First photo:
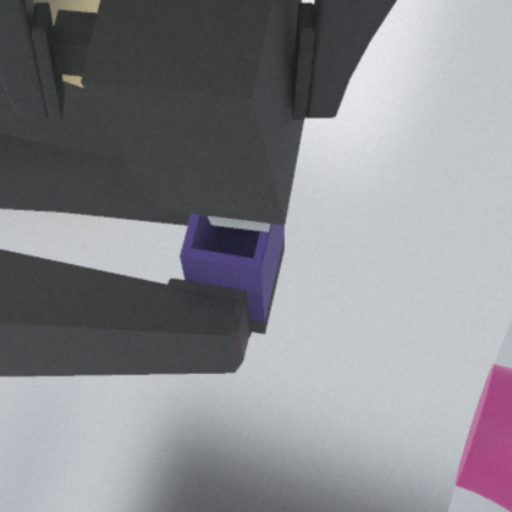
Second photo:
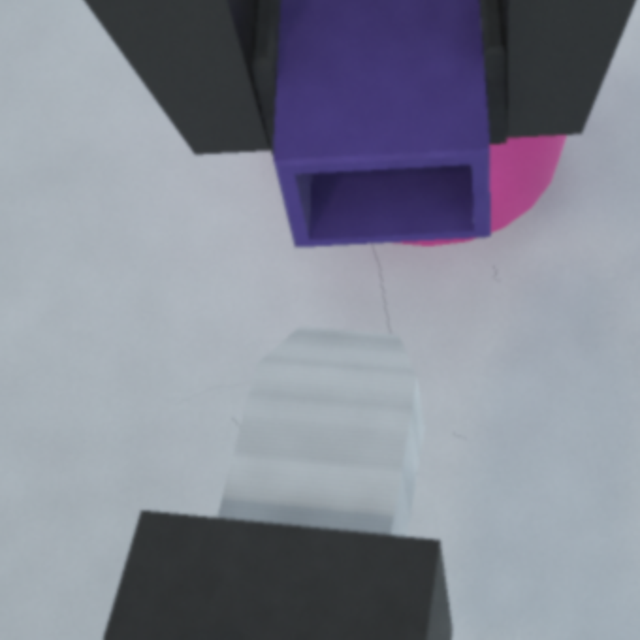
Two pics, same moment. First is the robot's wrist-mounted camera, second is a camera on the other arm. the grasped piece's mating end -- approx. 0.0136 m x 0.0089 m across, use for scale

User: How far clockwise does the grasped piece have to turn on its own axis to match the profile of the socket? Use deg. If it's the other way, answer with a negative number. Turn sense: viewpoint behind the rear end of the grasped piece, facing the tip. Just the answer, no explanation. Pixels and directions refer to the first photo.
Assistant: 1
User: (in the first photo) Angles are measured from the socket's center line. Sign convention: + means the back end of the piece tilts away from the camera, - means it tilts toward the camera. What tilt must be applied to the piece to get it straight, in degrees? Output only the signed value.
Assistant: +8
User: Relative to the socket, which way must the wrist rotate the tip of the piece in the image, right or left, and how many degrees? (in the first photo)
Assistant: Left, 6 degrees
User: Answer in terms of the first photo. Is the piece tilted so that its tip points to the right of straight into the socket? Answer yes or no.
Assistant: yes
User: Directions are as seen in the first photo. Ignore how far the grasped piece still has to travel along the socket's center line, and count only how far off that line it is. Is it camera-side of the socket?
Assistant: Yes.
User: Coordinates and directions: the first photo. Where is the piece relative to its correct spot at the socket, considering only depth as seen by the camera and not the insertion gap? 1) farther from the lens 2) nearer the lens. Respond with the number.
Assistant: 2
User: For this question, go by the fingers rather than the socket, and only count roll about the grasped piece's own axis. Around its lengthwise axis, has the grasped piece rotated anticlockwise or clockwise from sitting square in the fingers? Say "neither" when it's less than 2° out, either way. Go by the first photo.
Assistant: clockwise
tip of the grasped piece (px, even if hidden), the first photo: (251, 199)
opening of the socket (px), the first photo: (232, 213)
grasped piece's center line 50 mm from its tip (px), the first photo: (195, 26)
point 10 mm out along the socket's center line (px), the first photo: (228, 182)
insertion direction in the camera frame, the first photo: [0.07, 0.40, 0.92]
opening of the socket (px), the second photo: (387, 203)
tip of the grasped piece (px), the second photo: (352, 347)
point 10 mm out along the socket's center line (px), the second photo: (389, 300)
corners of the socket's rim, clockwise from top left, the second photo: (294, 173), (471, 164), (474, 231), (309, 240)
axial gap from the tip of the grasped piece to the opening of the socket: 1.2 cm
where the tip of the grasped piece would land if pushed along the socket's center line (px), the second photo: (353, 233)
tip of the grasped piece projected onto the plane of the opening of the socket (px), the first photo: (254, 236)
